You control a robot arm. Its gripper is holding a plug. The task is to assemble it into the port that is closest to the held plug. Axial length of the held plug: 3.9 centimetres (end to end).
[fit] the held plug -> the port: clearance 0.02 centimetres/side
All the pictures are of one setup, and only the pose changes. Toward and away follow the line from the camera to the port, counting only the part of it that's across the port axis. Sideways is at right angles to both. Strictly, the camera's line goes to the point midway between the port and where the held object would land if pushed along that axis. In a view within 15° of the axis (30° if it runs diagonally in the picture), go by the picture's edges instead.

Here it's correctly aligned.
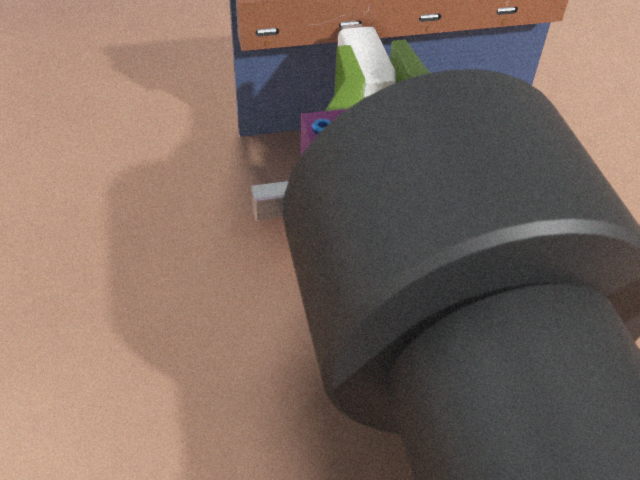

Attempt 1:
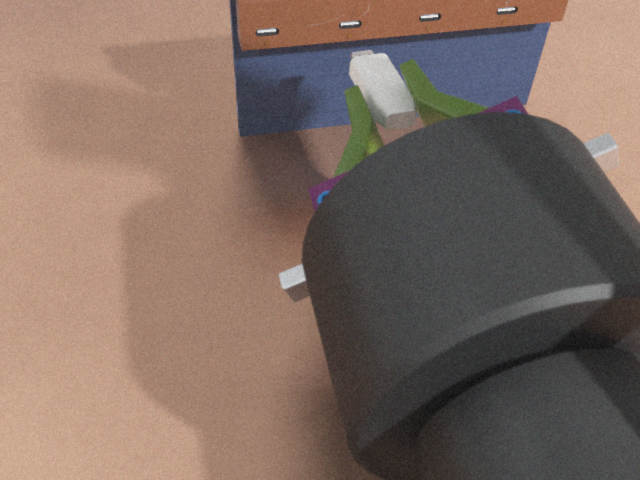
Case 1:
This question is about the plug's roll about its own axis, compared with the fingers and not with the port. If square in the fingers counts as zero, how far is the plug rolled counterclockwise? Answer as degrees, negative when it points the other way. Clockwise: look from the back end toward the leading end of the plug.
-25
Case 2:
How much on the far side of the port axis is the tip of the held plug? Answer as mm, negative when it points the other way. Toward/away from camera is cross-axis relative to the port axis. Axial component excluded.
2
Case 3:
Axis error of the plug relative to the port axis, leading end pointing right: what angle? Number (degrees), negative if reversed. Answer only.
-4
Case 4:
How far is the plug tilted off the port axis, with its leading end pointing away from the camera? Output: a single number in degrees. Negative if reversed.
-2
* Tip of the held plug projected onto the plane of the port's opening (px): (350, 29)
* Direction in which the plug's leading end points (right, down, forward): [-0.28, -0.71, 0.65]
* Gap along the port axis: 16 mm

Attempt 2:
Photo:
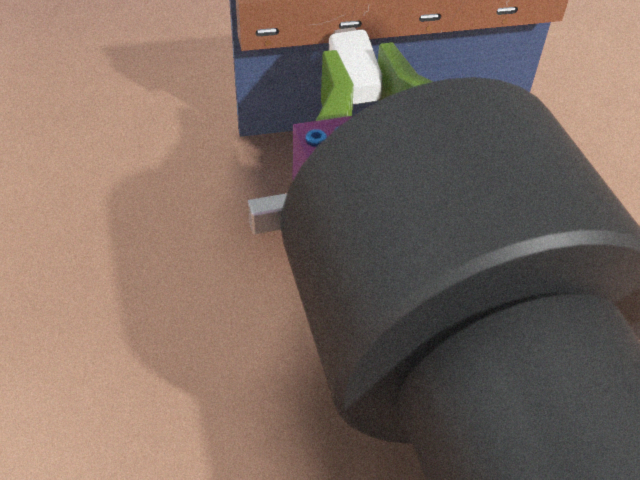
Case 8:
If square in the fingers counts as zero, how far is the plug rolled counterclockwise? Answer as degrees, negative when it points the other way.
6
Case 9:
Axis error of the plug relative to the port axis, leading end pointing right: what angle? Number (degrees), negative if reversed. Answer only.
3
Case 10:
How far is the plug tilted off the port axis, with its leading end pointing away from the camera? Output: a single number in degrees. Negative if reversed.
2
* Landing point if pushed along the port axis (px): (342, 26)
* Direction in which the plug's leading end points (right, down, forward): [-0.14, -0.72, 0.68]
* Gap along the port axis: 4 mm

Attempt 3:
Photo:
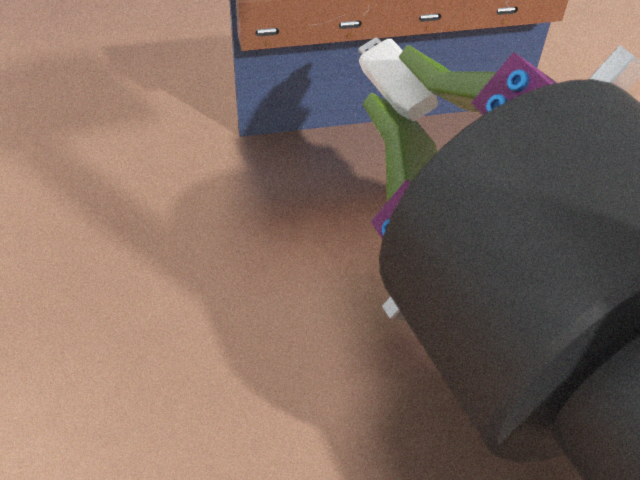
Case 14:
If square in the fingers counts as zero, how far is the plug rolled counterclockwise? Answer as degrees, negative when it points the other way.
-29
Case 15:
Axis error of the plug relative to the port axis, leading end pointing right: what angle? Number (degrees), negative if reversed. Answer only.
-11
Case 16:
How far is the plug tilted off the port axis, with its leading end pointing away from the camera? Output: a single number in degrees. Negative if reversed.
-5
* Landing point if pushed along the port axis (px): (357, 21)
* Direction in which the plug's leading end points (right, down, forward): [-0.40, -0.68, 0.62]
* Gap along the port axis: 16 mm

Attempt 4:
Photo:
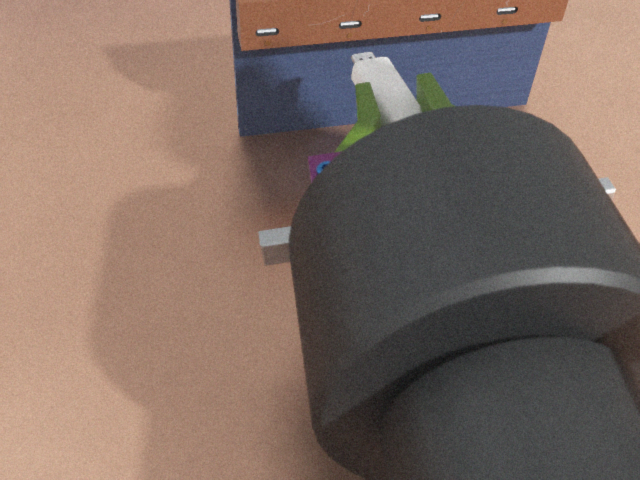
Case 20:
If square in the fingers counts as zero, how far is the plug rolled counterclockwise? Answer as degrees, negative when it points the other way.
-11
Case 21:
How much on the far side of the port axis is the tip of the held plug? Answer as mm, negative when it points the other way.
2
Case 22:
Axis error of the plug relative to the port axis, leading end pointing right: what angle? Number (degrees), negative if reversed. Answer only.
-6
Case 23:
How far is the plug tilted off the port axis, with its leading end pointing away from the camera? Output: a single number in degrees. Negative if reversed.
-9
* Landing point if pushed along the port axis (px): (349, 29)
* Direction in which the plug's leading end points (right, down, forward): [-0.36, -0.75, 0.55]
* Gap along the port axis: 17 mm

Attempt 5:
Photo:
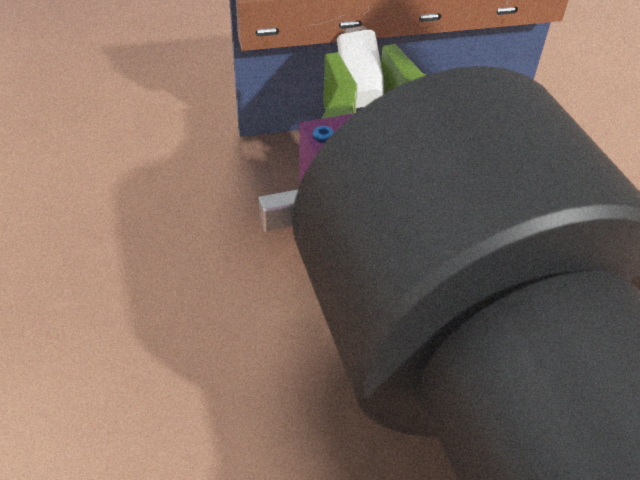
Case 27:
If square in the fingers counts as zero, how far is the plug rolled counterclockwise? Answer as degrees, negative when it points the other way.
12
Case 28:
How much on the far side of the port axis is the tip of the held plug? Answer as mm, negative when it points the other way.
1
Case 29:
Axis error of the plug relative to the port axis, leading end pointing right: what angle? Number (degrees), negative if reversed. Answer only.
9
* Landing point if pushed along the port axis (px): (353, 26)
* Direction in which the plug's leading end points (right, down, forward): [-0.06, -0.76, 0.64]
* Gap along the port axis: 3 mm

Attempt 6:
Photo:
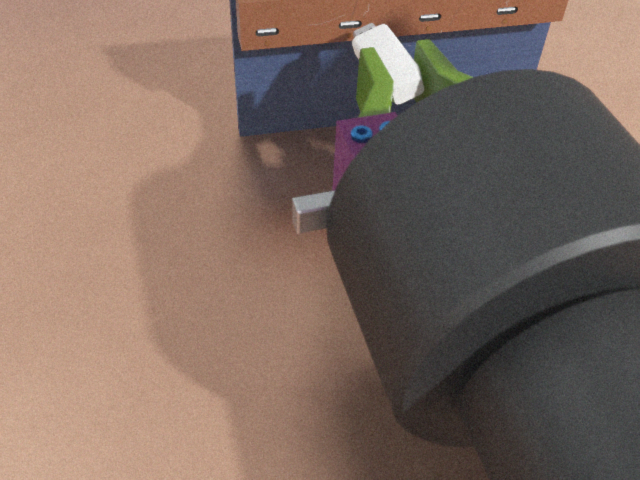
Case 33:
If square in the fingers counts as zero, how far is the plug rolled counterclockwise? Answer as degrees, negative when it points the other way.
18
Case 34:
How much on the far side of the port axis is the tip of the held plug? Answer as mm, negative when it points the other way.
-2
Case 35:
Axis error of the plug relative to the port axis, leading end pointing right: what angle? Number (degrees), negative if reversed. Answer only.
-7
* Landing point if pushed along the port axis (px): (357, 16)
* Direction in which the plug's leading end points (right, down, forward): [-0.33, -0.70, 0.64]
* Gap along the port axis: 9 mm

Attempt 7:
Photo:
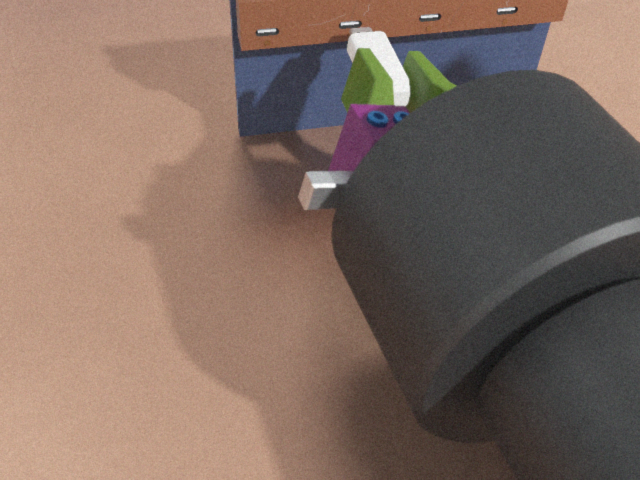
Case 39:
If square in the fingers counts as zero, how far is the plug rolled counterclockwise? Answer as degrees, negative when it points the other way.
11
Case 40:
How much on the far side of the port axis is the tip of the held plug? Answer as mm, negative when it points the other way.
-1
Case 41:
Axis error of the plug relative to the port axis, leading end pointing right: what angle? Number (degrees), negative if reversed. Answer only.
-1
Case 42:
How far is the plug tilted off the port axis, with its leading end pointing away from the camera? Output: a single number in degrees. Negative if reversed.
-4
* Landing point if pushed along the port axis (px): (355, 20)
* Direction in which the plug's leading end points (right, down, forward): [-0.24, -0.76, 0.61]
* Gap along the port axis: 7 mm
